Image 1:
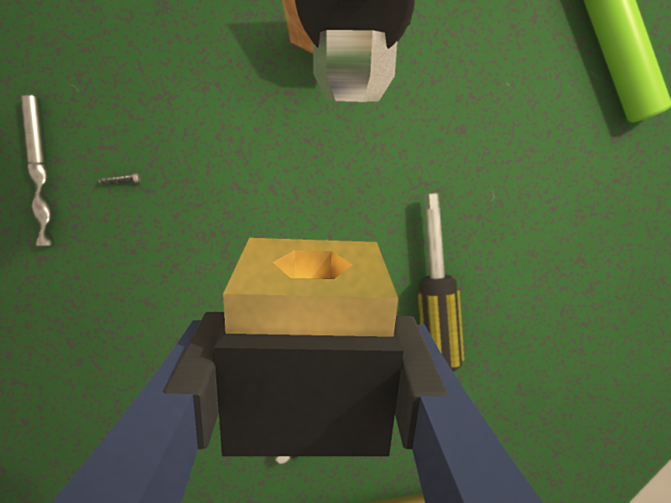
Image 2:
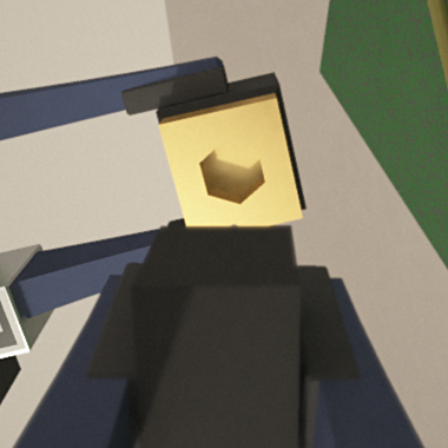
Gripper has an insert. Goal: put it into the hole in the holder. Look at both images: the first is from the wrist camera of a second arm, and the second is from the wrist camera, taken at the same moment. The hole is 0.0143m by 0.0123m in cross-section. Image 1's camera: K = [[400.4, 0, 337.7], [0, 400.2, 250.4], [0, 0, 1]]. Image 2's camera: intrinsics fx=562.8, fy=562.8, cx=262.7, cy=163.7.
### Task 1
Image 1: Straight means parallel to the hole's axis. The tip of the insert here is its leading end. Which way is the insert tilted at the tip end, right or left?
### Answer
Right
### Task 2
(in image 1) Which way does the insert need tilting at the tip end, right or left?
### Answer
Left
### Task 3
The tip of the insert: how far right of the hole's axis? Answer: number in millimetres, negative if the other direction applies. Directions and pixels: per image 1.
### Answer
5.2
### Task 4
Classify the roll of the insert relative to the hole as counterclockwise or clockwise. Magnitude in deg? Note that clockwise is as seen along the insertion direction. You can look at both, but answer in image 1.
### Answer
12 degrees clockwise
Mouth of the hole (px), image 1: (312, 263)
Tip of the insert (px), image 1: (352, 100)
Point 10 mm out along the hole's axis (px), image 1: (314, 209)
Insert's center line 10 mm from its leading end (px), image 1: (355, 25)
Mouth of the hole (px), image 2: (232, 172)
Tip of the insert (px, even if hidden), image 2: (235, 251)
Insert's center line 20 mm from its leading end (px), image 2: (228, 313)
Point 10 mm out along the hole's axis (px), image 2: (231, 187)
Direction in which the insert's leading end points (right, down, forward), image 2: [0.00, -0.24, 0.97]
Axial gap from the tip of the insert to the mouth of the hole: 27.5 mm
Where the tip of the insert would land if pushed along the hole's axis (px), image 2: (237, 196)
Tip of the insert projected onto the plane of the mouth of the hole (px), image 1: (342, 264)
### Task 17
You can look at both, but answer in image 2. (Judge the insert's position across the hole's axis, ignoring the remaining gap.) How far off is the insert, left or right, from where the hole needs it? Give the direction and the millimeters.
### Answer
1.4 mm right
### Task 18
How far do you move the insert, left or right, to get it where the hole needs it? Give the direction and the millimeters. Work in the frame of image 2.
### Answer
1.4 mm left
